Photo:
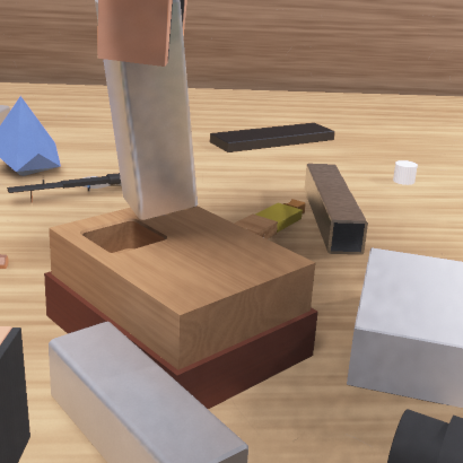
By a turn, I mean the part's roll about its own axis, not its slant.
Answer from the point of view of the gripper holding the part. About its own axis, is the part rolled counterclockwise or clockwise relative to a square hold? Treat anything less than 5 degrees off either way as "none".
Counterclockwise
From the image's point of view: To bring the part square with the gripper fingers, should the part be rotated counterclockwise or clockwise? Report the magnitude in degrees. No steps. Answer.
Clockwise, 28 degrees
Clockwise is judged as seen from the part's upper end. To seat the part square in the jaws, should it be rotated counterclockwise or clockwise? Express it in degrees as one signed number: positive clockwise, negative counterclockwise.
+28
